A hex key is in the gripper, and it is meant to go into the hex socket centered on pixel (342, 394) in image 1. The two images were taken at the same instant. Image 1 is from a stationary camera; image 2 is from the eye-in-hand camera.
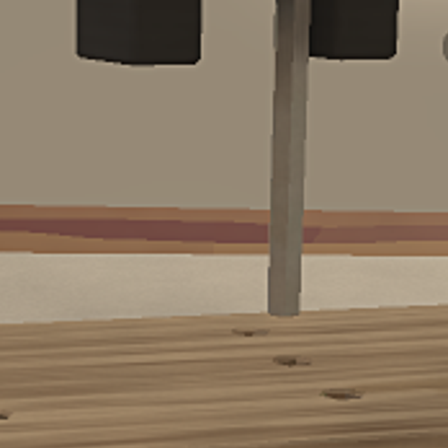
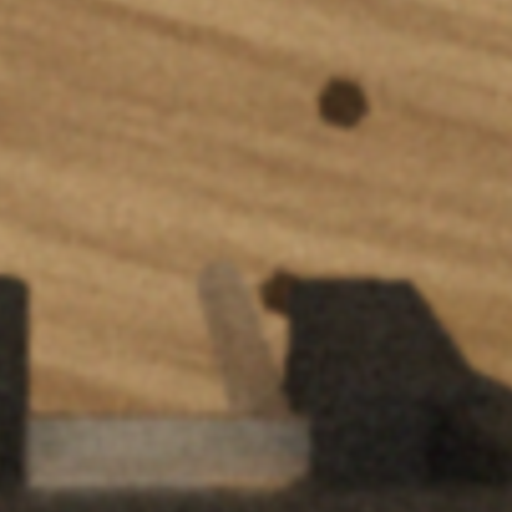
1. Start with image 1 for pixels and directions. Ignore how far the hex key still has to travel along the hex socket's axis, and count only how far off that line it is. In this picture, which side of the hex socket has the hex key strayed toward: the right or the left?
It has strayed toward the left.
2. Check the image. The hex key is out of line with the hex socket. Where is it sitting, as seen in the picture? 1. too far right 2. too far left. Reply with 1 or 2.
2
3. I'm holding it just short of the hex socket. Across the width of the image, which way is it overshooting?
To the left.
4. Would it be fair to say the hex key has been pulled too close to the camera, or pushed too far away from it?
pulled
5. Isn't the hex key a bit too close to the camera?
Yes
